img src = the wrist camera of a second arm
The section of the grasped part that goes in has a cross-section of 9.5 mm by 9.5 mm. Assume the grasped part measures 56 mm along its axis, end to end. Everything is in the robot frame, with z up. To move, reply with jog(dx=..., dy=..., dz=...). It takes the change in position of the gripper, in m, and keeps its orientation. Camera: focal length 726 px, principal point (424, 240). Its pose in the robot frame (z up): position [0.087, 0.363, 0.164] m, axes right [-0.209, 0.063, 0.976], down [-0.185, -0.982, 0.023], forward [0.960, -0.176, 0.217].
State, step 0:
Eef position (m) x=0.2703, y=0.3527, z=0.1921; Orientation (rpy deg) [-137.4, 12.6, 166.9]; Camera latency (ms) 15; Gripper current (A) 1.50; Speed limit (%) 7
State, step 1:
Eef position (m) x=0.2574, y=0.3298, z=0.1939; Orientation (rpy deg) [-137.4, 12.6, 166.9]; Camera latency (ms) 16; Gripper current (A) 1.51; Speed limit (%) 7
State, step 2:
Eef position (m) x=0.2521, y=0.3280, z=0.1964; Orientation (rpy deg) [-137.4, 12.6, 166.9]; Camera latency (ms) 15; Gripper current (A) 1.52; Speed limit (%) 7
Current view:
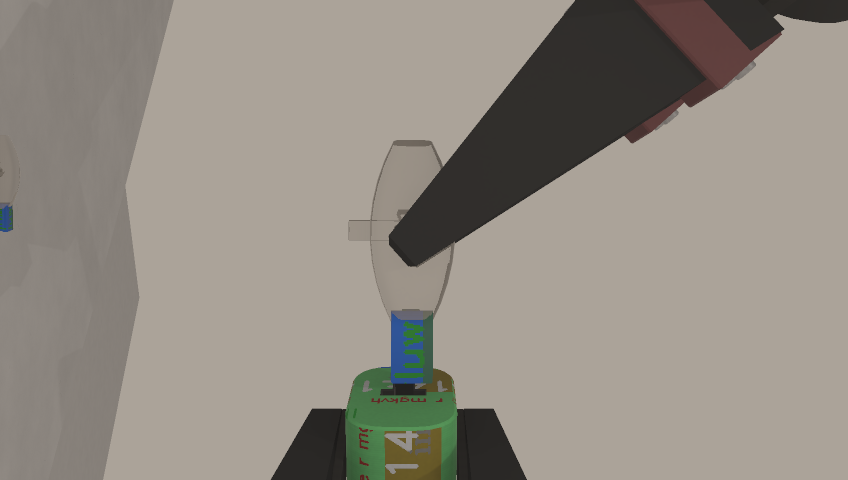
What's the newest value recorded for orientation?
[-137.4, 12.6, 166.9]
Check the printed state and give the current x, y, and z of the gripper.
x=0.2521, y=0.3280, z=0.1964
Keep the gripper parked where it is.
jog(dx=0.0000, dy=0.0000, dz=0.0000)
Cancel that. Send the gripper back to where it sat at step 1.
jog(dx=0.0053, dy=0.0018, dz=-0.0025)
